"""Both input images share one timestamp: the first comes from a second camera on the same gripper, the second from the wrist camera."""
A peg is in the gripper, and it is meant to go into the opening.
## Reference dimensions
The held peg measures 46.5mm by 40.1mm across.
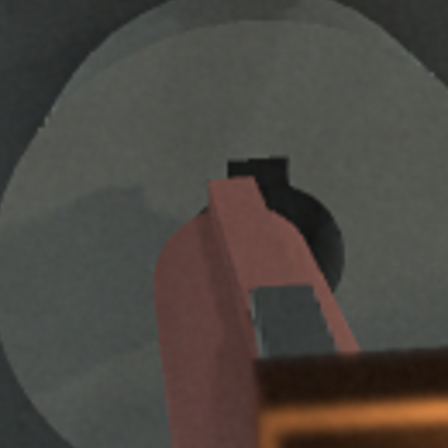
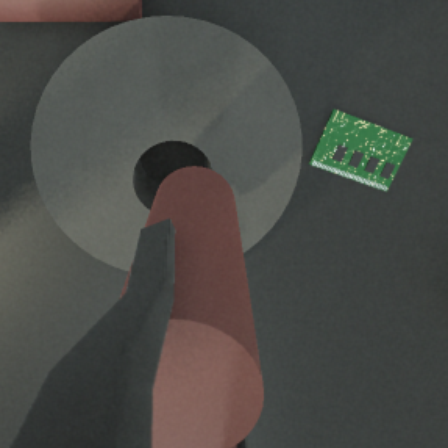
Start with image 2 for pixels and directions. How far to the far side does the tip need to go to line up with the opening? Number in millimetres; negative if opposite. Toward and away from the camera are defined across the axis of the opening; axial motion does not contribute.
-4.0

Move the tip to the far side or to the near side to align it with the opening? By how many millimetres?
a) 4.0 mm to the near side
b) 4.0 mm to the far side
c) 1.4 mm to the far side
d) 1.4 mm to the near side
a

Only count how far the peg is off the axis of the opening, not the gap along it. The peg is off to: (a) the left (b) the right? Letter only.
b

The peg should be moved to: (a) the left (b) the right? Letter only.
a

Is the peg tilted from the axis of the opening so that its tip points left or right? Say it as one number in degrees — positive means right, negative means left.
+6.3

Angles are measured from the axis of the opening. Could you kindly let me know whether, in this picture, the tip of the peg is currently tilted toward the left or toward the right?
The tip is tilted toward the right.
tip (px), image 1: (233, 282)
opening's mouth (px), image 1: (261, 263)
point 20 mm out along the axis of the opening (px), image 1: (266, 295)
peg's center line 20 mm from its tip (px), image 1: (245, 322)
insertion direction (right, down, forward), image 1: [0.03, -0.57, 0.82]
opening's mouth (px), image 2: (173, 179)
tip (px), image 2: (195, 204)
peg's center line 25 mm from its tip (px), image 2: (192, 230)
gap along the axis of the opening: 25.7 mm
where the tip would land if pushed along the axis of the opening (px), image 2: (192, 184)
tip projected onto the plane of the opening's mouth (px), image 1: (230, 242)

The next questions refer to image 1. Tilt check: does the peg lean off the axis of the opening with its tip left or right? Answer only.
left

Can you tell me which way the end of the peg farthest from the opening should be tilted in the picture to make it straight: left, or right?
Left
